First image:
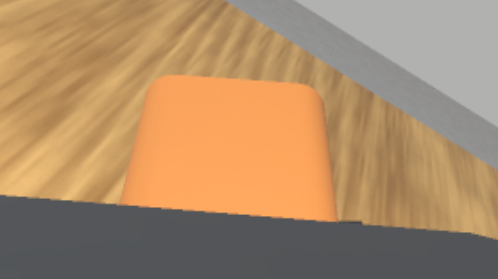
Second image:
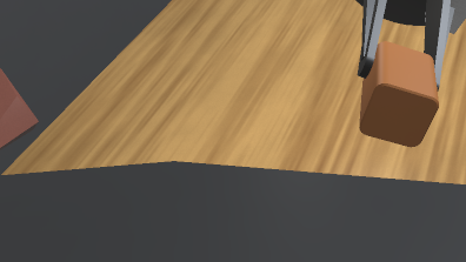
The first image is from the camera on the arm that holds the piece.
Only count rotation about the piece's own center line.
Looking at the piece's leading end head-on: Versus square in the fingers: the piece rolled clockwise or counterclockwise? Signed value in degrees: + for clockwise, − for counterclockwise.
-5

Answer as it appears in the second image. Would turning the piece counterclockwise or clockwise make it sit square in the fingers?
clockwise

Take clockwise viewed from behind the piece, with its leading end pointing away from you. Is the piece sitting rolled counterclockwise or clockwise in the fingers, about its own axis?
clockwise
